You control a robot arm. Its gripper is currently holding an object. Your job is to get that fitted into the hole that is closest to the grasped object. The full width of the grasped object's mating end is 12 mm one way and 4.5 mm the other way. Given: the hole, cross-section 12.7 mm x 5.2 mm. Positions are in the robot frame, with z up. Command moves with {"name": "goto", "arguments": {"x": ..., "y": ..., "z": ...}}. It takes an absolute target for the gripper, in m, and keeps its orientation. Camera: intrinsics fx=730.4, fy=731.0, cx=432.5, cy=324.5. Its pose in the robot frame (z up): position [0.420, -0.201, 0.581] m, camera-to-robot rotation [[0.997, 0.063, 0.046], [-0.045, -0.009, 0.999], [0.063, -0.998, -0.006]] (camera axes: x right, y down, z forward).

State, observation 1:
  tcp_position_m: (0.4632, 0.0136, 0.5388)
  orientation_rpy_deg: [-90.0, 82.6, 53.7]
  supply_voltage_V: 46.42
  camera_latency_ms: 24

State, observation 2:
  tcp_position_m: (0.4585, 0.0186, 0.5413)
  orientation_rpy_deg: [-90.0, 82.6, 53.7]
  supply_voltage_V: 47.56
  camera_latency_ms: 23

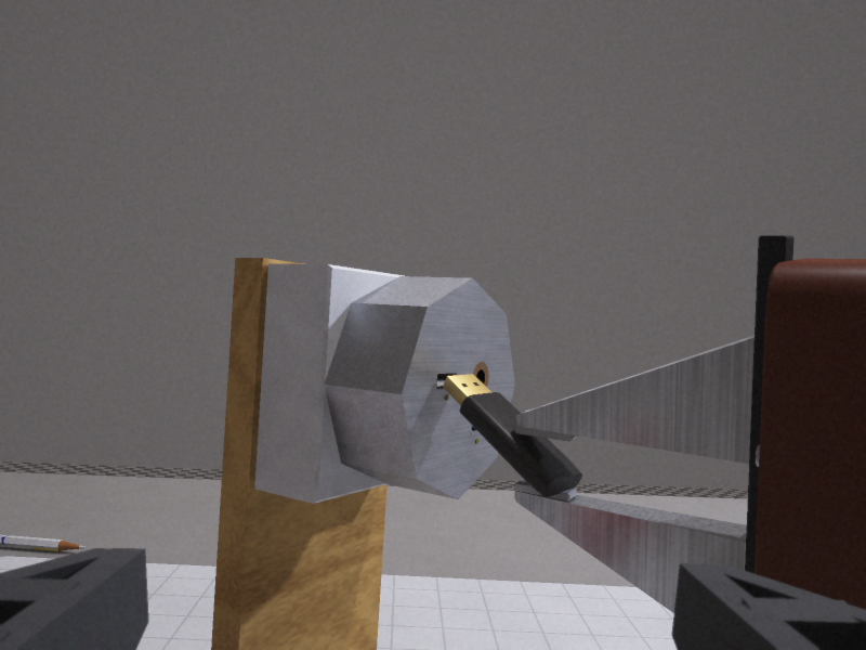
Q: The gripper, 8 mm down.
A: {"name": "goto", "arguments": {"x": 0.4585, "y": 0.0186, "z": 0.5333}}
